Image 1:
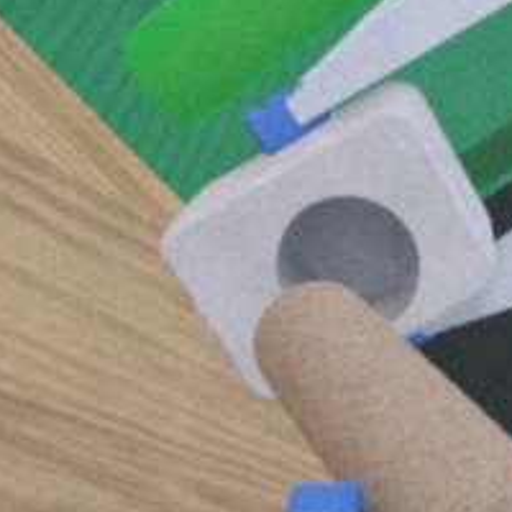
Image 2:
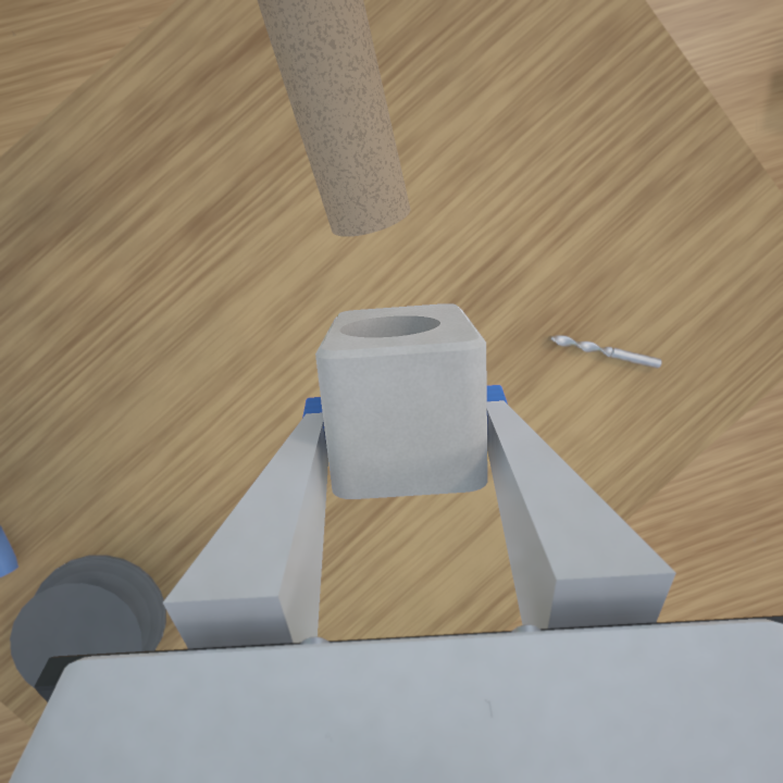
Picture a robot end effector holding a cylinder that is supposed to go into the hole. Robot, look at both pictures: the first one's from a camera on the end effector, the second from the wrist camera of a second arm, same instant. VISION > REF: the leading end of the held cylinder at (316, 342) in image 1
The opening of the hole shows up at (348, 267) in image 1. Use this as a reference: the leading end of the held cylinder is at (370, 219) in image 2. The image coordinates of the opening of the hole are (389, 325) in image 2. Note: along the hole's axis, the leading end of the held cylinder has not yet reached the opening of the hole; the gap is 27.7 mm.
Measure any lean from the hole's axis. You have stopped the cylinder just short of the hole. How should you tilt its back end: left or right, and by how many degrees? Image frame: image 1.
Left, 19.5°
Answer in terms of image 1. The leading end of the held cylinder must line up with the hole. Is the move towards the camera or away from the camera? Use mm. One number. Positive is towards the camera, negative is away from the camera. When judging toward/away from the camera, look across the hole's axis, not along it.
+6.7
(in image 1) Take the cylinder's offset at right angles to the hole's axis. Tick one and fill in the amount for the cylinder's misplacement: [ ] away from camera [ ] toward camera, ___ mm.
Away from camera, 6.7 mm
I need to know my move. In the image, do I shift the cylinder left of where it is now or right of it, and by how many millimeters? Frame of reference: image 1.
Right of it, 2.1 mm
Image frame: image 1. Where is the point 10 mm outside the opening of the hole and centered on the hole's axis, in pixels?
(344, 281)
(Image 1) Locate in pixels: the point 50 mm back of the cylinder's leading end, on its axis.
(412, 453)
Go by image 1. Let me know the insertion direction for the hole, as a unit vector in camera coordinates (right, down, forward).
[-0.04, -0.41, 0.91]
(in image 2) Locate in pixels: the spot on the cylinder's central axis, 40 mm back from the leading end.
(322, 43)
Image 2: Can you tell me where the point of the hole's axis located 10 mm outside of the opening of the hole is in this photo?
(387, 288)
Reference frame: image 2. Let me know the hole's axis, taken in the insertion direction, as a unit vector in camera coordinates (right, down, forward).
[0.07, 0.94, 0.32]
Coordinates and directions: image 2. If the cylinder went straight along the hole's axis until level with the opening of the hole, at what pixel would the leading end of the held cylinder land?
(378, 322)
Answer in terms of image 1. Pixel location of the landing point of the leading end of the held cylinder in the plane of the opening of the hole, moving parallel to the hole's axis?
(329, 296)
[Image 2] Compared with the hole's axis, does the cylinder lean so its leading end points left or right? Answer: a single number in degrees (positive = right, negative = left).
+10.6
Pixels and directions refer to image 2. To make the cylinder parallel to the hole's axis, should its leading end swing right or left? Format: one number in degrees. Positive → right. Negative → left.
-10.6
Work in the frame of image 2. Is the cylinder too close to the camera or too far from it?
Too far
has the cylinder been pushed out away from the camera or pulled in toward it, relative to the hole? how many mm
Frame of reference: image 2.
pushed out away from the camera, 6.3 mm
